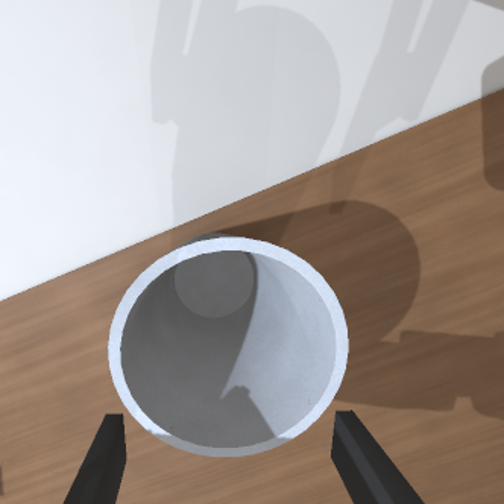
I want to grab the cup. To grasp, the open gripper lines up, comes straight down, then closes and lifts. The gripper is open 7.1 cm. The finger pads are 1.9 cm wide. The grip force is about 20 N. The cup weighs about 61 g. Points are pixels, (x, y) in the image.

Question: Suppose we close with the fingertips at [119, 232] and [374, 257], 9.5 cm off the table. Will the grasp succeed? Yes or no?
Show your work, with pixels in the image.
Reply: Way in: clear.
The fingers overlap it by 0.3 cm from their tips.
They meet a corner or a slope.
That's too steep for friction to hold.
Answer: No
